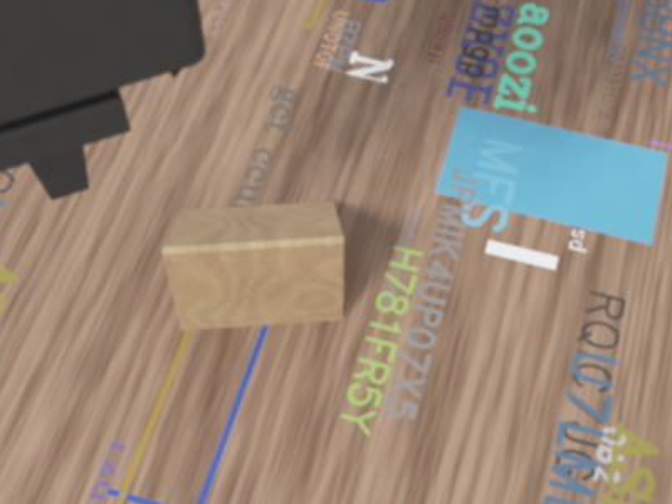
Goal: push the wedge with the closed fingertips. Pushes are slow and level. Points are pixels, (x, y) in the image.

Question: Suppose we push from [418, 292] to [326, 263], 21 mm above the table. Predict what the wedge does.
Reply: It slides along with almost no turn.
